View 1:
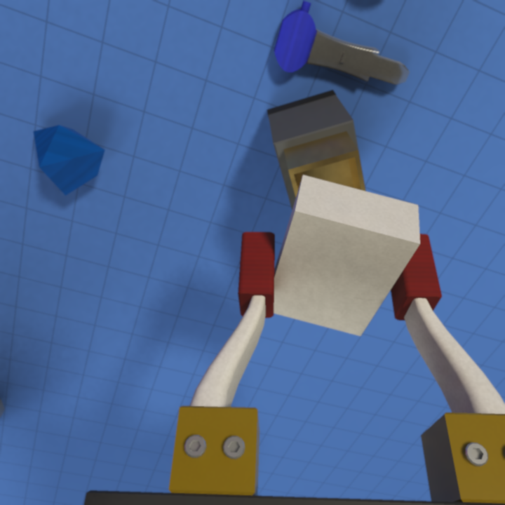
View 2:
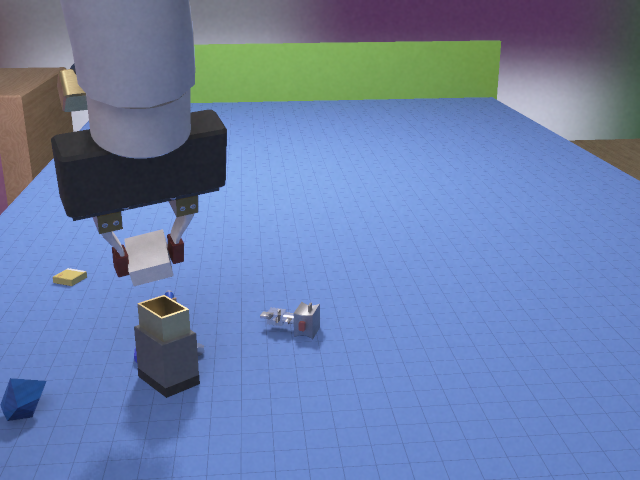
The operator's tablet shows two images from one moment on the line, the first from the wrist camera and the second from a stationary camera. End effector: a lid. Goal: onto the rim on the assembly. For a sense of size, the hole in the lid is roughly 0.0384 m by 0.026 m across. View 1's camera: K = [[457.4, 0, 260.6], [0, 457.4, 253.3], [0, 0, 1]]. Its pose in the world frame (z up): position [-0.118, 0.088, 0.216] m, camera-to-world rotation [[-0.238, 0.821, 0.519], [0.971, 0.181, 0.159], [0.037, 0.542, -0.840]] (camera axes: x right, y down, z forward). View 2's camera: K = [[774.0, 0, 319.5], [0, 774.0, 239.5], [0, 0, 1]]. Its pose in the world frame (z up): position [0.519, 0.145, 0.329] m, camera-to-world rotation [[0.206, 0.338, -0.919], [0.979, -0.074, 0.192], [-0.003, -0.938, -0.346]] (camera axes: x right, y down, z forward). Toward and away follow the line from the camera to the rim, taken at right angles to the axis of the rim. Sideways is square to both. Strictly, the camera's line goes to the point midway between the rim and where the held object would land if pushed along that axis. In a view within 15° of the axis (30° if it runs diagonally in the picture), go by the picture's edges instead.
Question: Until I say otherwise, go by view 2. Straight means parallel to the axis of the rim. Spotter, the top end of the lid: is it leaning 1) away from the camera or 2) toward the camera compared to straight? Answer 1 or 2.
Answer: 2

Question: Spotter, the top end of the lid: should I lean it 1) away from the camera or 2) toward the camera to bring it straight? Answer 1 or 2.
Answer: 1

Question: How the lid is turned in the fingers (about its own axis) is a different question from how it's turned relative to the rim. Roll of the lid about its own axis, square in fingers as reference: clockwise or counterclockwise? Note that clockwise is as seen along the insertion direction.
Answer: clockwise

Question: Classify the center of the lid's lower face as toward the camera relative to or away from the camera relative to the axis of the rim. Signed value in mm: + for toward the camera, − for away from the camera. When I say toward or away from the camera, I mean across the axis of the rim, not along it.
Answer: -4

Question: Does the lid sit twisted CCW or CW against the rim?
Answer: It sits twisted 27° CW.

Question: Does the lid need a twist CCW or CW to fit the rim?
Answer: It needs a 27° twist CCW.

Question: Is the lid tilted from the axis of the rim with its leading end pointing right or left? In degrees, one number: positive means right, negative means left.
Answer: 10

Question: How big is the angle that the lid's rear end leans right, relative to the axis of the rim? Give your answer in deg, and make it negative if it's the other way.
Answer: -10
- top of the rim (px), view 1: x=333, y=206
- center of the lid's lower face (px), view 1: x=336, y=244
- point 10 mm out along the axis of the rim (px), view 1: x=338, y=219
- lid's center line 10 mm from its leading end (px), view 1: x=333, y=269
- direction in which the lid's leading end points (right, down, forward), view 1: [0.19, -0.72, 0.66]
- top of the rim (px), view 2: x=162, y=306
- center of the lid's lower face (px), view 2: x=150, y=264
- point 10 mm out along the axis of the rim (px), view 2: x=161, y=294
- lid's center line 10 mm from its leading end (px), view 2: x=147, y=254
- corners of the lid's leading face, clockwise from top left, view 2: x=129, y=252, x=167, y=243, x=173, y=276, x=133, y=286
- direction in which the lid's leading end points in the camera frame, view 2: [0.10, 0.77, 0.63]
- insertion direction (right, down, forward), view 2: [0.00, 0.94, 0.35]
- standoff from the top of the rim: 35 mm
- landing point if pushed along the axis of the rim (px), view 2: x=154, y=305
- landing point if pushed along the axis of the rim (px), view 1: x=319, y=193

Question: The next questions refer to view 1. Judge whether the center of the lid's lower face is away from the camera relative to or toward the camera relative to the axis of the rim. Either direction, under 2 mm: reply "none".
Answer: toward

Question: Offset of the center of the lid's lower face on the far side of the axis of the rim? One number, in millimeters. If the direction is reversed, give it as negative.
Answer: -7
